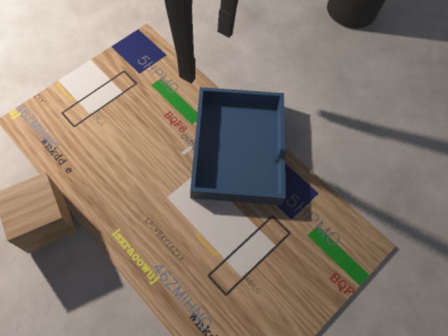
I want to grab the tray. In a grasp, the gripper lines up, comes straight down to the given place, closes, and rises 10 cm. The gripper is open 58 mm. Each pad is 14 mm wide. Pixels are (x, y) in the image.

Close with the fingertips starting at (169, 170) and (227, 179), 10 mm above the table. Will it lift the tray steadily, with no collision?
Yes.
